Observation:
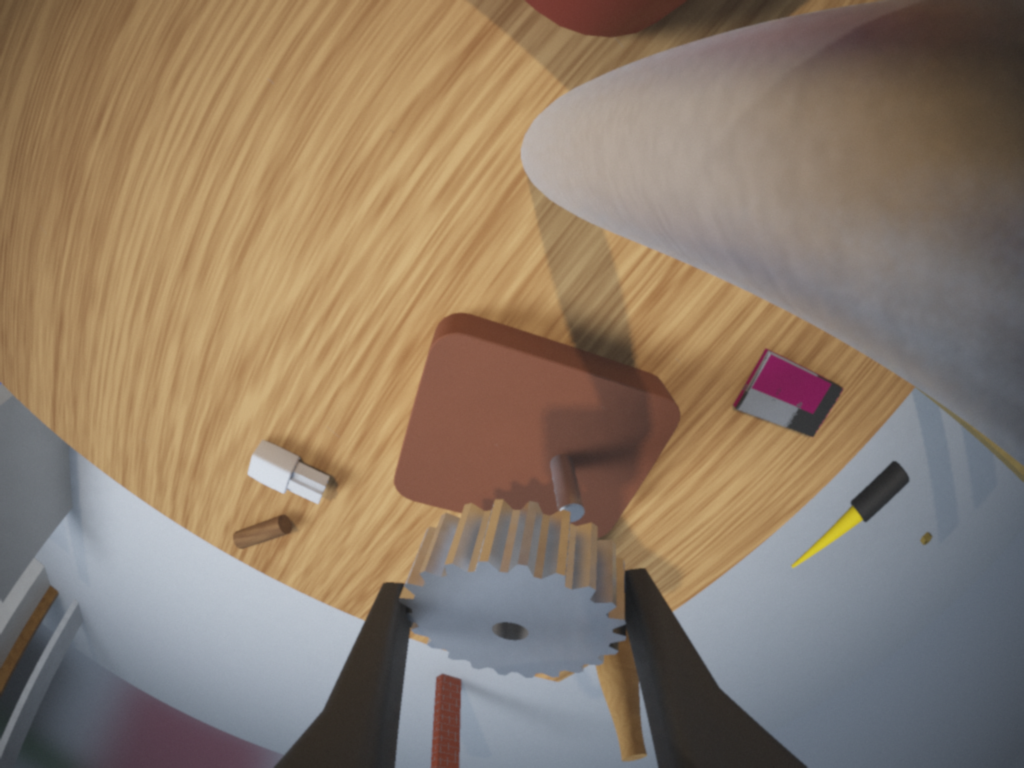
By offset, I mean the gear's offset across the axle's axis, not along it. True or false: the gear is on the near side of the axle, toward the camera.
True
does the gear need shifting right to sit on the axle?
yes
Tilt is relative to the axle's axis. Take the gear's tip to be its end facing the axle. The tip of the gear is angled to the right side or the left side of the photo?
It is angled to the right side.
